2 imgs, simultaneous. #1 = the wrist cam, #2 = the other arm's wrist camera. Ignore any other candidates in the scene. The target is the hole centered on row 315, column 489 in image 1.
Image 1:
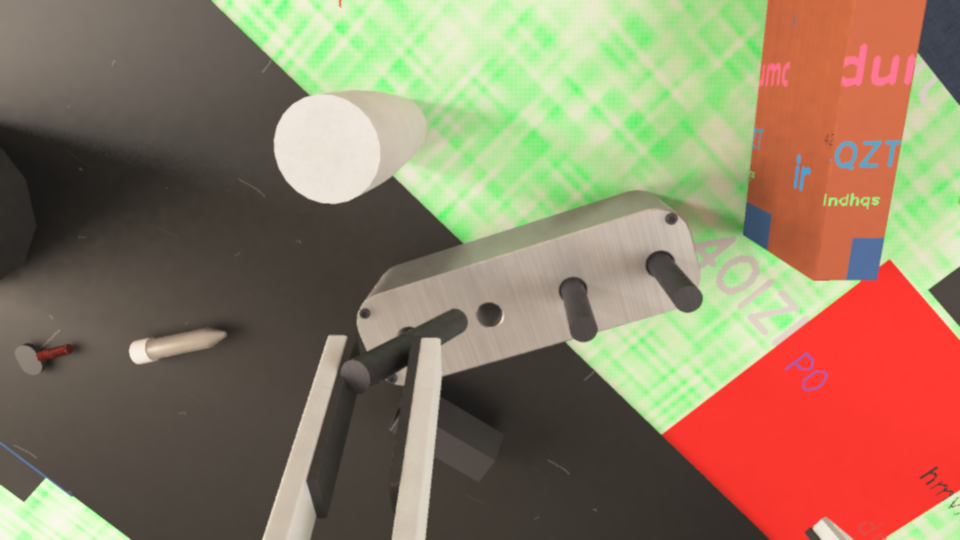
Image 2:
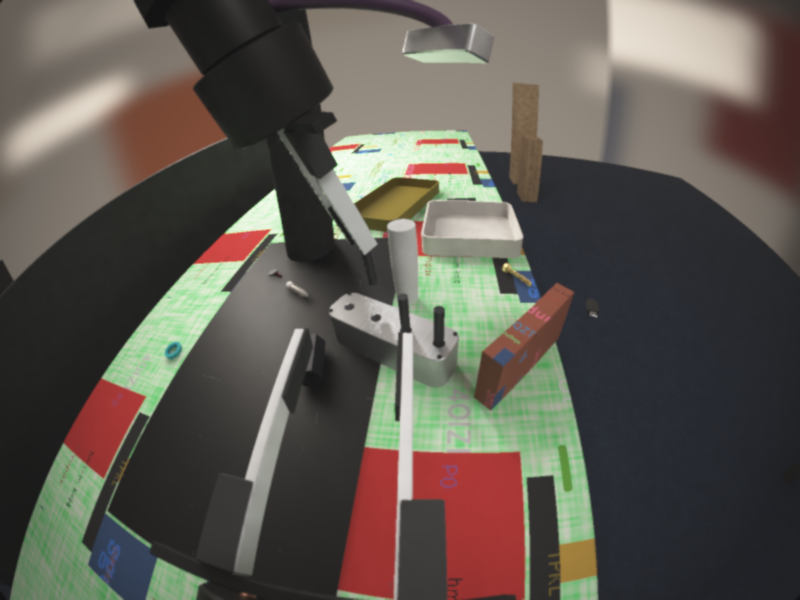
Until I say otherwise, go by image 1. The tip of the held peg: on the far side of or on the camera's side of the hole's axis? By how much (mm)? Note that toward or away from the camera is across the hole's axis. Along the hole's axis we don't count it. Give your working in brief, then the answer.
Image 1: tip at (456, 321), hole at (489, 315)
Image 2: tip at (373, 284), hole at (375, 317)
Let g be the gap along the axis, d the offset away from image 1's camera, and s the offset to the right in image 1
s ≈ -11.0 mm
In image 1 it looks 3.2 mm out along the axis: 0.37 g + 0.93 d + 0.06 s = 3.2
In image 2 it looks 29.4 mm out along the axis: 0.74 g - 0.2 d - 0.64 s = 29.4
Solving: g = 28.3 mm, d = -7.1 mm
So: Camera's side, 7.1 mm
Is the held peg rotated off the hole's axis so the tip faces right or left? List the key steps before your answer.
Tip at (456, 321)
50 mm back along its center line: (366, 370)
If it were straight, that would be at (435, 398)
The difference has a component of 73.7 px left
At about 4.1 px/mm, that's 73.7 / 4.1 = 18.0 mm
Its rear end leans asin(18.0 / 50) = 21° that way, so its tip points right
So: Right
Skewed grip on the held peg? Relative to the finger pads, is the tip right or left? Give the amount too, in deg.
Right, 23°
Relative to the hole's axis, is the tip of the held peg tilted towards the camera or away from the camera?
Away
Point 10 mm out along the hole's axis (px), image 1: (488, 325)
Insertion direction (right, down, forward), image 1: [0.06, -0.29, 0.95]
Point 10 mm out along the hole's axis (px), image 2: (374, 309)
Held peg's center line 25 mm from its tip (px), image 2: (367, 256)
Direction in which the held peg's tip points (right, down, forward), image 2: [0.20, 0.92, 0.32]
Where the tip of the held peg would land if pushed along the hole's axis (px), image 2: (377, 308)
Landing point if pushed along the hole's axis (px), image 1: (463, 292)
